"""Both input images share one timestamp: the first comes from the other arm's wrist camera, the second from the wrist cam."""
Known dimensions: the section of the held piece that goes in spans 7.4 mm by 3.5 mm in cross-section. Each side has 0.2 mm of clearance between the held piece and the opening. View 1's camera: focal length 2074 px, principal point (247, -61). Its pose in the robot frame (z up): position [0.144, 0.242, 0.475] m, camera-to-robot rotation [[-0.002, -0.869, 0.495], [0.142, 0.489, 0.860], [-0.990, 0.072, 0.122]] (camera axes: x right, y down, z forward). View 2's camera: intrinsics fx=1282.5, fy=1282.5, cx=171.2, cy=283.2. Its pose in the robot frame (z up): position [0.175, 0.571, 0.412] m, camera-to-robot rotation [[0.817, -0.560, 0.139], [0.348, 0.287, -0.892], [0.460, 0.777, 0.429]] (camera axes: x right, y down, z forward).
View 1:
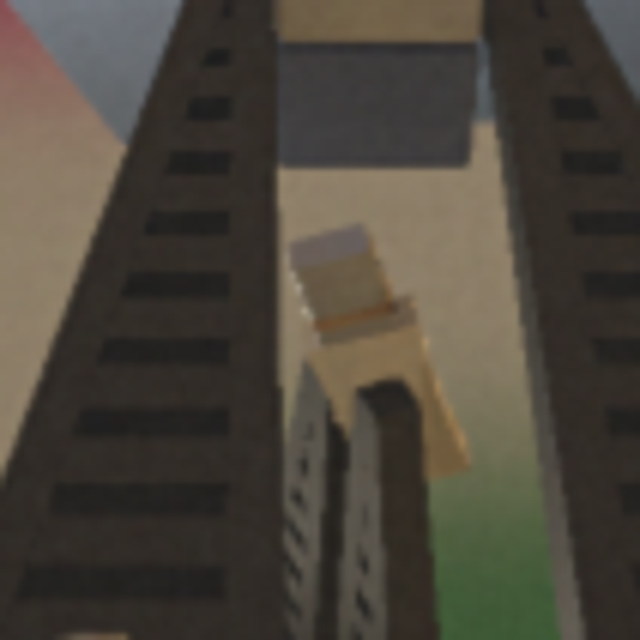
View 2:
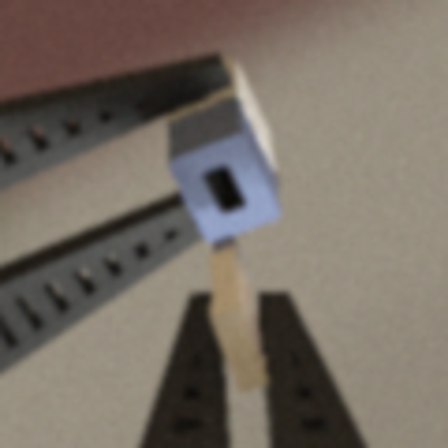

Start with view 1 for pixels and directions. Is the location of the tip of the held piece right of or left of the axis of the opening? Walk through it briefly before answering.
Leading end at (328, 246), opening at (369, 120)
Gap along the axis ≈ 13.2 mm
Pushed straight in, it lands at (331, 127)
Its miss has a component of 37.6 px left
Scale that way ≈ 12.08 px/mm
Offset = 37.6 / 12.08 = 3.1 mm
Final answer: left

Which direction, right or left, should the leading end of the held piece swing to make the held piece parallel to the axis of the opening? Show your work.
Leading end at (328, 246)
10 mm back along its center line: (356, 317)
If it were straight, that would be at (325, 329)
The difference has a component of 30.5 px right
At about 11.23 px/mm, that's 30.5 / 11.23 = 2.7 mm
Its tail end leans asin(2.7 / 10) = 16° that way, so its leading end points left
Final answer: right

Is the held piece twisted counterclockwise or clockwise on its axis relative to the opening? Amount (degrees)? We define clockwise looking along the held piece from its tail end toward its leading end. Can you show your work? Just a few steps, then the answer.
Across its leading end, its midline runs from (286, 257) to (369, 235)
Matched to the opening, that would run from (286, 254) to (369, 237)
So it's rolled about 4° clockwise
Final answer: 4° clockwise

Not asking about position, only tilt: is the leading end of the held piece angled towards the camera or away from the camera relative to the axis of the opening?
towards

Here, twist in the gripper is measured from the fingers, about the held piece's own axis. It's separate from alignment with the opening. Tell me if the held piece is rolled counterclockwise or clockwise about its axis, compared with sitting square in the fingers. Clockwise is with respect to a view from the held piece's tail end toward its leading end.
counterclockwise

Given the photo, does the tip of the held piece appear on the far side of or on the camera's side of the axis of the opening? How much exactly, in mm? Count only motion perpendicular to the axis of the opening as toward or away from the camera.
1.1 mm to the camera's side

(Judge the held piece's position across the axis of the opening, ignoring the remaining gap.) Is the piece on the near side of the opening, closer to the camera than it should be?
Yes

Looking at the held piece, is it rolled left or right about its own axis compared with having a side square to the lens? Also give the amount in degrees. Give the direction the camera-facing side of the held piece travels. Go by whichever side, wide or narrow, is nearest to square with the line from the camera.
10° left
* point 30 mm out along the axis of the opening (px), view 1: (358, 376)
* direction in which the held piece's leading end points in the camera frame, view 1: [-0.28, -0.73, -0.62]
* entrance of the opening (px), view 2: (224, 190)
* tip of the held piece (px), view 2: (231, 259)
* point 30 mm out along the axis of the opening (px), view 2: (233, 315)
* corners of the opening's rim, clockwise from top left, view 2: (202, 174), (226, 165), (246, 205), (222, 214)
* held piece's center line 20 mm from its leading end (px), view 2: (236, 310)
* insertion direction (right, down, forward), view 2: [-0.01, -0.60, 0.80]
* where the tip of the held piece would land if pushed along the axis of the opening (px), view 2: (227, 208)
